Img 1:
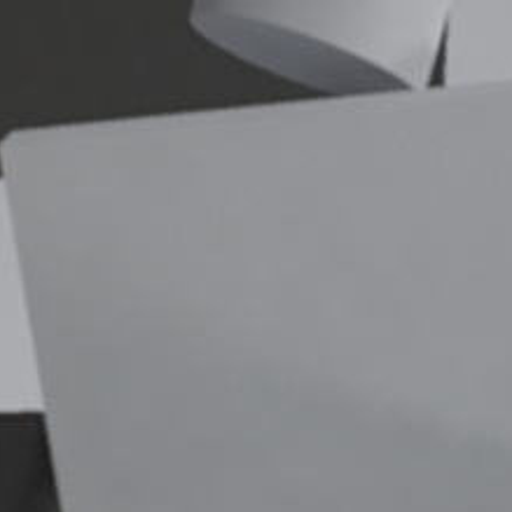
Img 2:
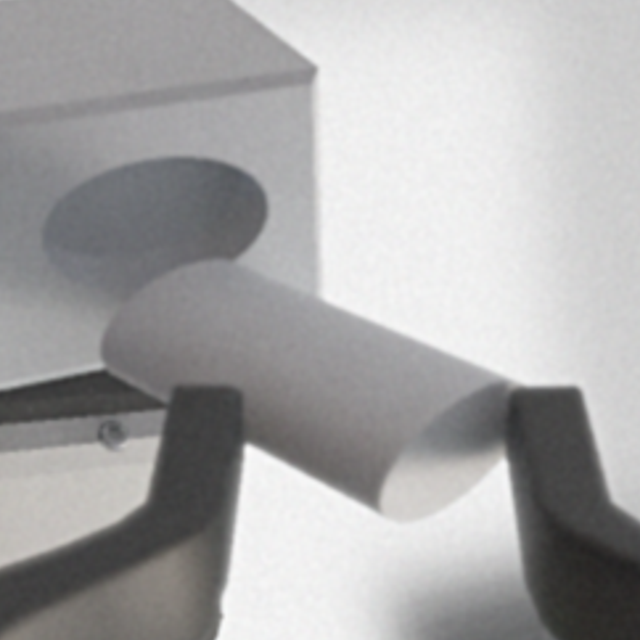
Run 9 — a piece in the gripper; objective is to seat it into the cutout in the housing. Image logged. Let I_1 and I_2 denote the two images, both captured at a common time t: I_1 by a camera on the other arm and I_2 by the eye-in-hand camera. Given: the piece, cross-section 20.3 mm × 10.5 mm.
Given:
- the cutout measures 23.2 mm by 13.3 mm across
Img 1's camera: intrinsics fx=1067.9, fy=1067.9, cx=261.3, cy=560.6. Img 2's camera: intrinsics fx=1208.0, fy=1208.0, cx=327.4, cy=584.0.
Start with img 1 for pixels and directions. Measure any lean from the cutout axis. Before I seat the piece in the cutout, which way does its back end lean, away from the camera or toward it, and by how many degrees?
Away from the camera, by 7 degrees.

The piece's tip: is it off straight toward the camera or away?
Toward, by 7°.

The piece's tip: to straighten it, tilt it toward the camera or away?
Away, by 7°.

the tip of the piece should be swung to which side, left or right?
right

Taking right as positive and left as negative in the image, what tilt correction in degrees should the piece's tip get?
24°

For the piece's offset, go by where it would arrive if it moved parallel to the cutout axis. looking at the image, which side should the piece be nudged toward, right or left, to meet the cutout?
left

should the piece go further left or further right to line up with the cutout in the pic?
further left

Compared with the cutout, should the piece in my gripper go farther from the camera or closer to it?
It should go farther from the camera.

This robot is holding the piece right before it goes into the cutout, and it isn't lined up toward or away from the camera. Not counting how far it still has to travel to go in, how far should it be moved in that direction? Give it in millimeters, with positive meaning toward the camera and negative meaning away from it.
-7.8 mm
